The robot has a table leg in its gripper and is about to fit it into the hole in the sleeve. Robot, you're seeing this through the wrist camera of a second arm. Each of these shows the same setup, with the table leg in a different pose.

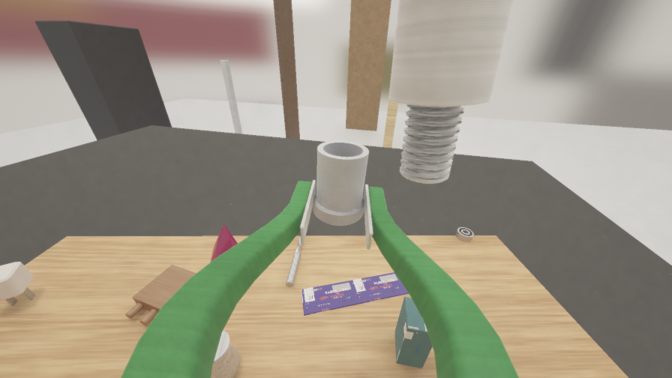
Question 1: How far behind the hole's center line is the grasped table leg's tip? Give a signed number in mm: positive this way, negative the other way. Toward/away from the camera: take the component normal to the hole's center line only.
-16

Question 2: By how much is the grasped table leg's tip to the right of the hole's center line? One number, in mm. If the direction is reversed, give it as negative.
30
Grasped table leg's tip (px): (423, 173)

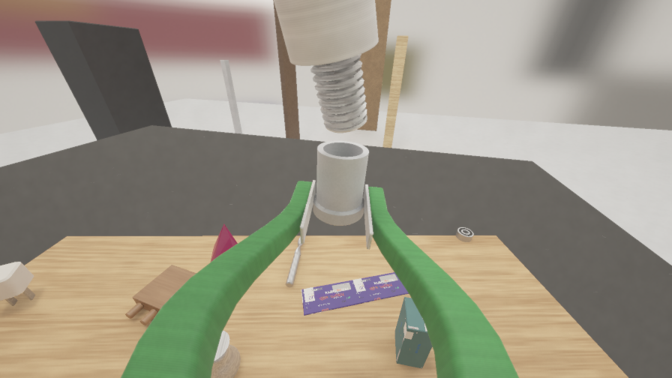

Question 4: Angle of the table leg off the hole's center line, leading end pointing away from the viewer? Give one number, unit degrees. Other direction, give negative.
15.0

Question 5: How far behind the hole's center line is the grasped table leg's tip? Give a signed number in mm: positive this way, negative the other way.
-7

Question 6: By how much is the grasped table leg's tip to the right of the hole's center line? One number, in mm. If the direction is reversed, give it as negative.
0
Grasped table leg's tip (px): (346, 122)

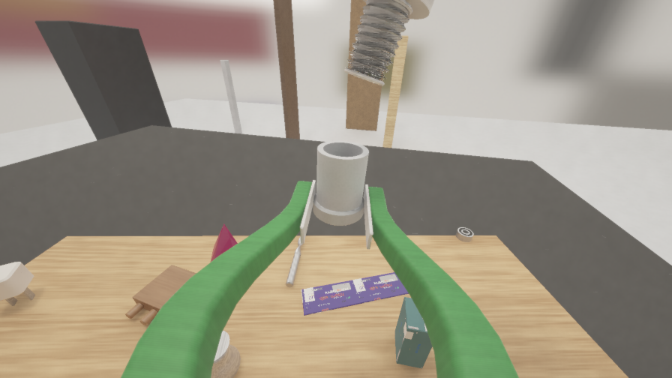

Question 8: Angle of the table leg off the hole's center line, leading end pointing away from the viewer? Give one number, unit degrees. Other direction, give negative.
-4.3

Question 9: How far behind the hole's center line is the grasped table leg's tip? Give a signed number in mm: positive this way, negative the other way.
2

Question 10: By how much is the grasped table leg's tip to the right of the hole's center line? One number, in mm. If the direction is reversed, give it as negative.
5
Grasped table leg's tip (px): (363, 79)

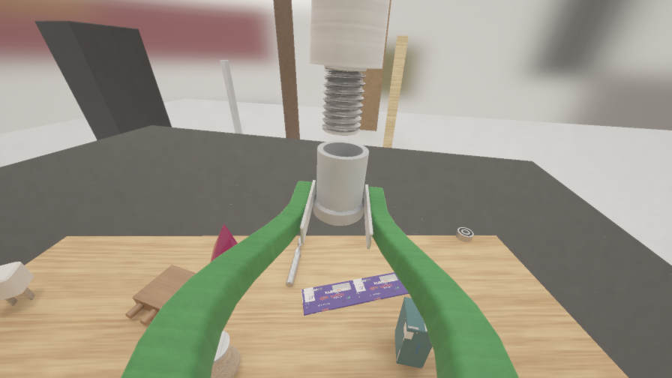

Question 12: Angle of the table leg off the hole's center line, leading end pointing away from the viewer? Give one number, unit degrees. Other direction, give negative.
0.0

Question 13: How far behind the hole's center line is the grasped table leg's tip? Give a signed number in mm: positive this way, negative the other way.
3

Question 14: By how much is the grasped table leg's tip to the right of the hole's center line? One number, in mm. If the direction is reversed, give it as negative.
-2
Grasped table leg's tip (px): (340, 130)

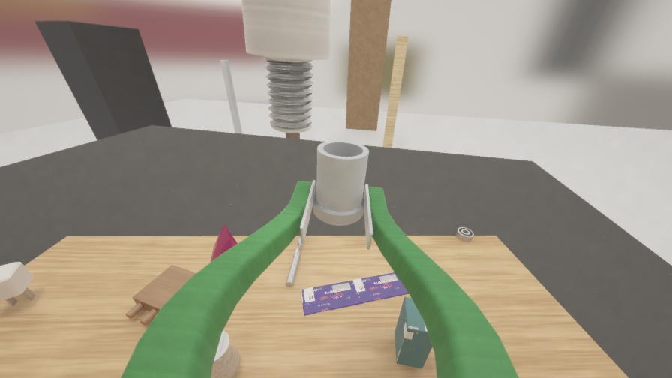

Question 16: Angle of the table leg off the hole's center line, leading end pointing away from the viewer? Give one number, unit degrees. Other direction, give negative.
3.6

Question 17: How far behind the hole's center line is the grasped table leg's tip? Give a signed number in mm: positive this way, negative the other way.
-3

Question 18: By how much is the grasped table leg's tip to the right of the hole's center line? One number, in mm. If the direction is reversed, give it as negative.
-21
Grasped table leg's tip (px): (291, 126)

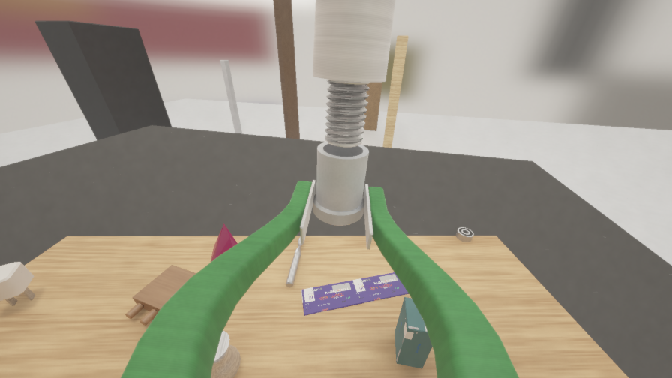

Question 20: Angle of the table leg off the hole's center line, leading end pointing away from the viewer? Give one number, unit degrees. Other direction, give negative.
0.0

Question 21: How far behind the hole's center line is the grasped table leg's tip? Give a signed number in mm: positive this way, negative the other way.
0

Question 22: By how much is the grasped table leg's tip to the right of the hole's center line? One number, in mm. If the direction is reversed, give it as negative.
0
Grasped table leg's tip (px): (343, 141)

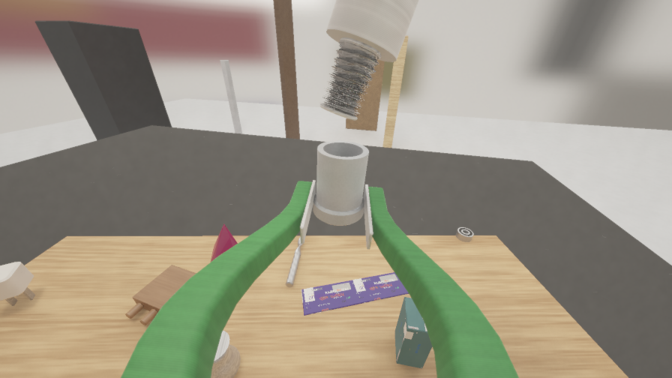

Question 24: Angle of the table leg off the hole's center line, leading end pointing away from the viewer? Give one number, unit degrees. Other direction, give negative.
-7.4

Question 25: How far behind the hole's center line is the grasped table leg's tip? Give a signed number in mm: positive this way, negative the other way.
0

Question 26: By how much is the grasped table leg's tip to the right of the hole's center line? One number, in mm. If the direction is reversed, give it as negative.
-3
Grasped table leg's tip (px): (338, 113)

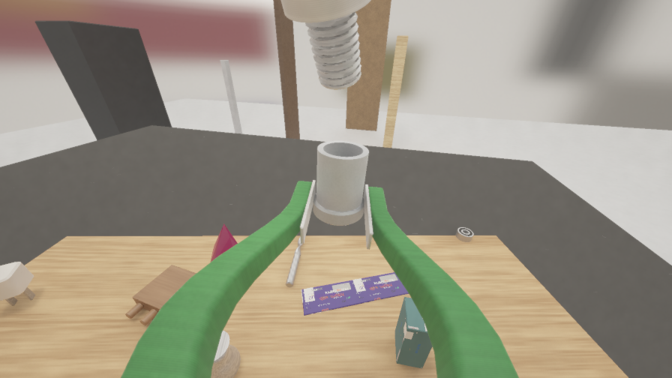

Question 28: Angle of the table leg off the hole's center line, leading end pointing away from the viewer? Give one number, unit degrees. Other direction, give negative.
28.2

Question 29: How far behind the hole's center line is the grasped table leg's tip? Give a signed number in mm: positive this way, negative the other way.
3

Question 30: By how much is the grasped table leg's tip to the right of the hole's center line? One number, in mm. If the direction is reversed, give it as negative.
-3
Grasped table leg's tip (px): (340, 77)
